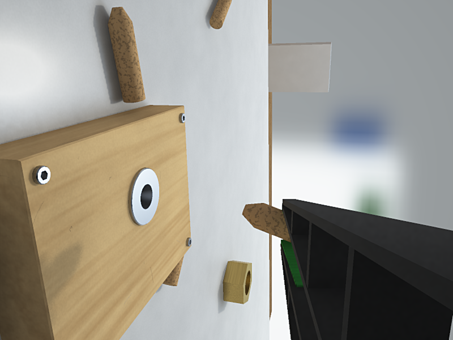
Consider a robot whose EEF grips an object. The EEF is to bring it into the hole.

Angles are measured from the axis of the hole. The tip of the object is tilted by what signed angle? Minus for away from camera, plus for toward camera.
+7°
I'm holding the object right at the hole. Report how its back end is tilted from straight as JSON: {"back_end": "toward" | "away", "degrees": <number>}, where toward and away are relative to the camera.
{"back_end": "away", "degrees": 7}
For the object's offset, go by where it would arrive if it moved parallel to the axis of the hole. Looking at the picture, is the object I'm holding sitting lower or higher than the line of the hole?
lower
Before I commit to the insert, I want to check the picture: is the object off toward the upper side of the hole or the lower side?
It's off toward the lower side in the picture.
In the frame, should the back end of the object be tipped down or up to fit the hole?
up
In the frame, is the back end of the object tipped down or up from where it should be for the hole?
down
